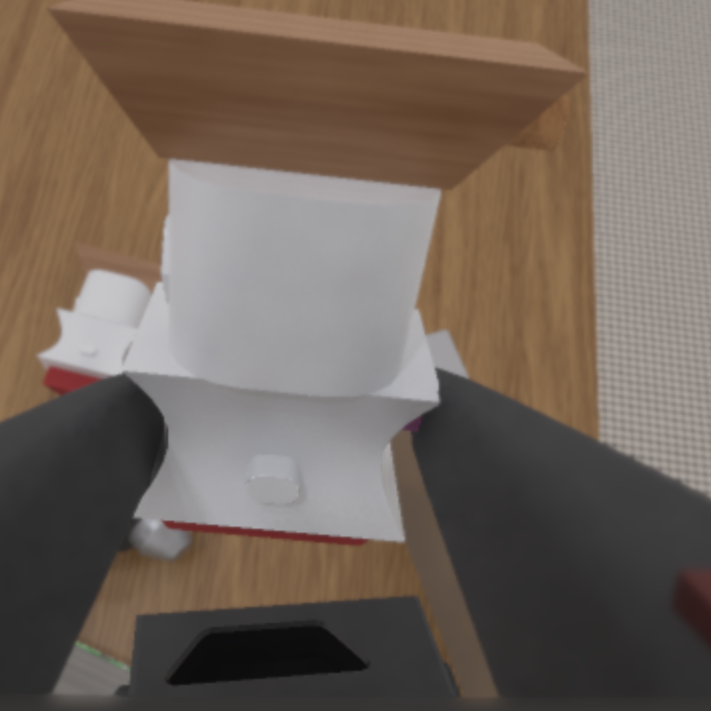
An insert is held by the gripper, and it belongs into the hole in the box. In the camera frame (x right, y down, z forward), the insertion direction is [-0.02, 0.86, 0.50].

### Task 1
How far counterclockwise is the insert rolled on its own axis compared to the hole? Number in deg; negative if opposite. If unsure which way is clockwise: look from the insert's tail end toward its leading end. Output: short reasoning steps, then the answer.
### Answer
Across its leading end, its midline runs from (173, 507) to (359, 524)
Matched to the hole, that would run from (171, 515) to (357, 516)
So it's rolled about 7° clockwise
Final answer: -7
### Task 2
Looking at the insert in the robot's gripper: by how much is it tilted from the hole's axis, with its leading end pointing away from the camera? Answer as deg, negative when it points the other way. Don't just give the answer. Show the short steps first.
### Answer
If it were straight, the insert would be seen about 53° from end-on
It's seen about 47° from end-on
Its tail end leans 53 - 47 = 6° toward the camera, so its leading end points away from the camera
Final answer: 6
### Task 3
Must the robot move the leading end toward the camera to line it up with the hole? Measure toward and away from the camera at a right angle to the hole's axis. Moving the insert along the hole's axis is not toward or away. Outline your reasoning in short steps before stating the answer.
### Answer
Leading end at (266, 516), hole at (266, 649)
Gap along the axis ≈ 28.1 mm
Pushed straight in, it lands at (266, 626)
Its miss has a component of 22.9 px away from the camera
Scale that way ≈ 3.75 px/mm
Offset = 22.9 / 3.75 = 6.1 mm
Final answer: Yes
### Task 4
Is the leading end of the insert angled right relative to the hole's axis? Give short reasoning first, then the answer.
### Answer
Leading end at (266, 516)
50 mm back along its center line: (295, 259)
If it were straight, that would be at (265, 245)
The difference has a component of 28.7 px right
At about 6.87 px/mm, that's 28.7 / 6.87 = 4.2 mm
Its tail end leans asin(4.2 / 50) = 5° that way, so its leading end points left
Final answer: No
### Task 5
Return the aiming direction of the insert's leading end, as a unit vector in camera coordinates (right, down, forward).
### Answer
[-0.10, 0.80, 0.59]
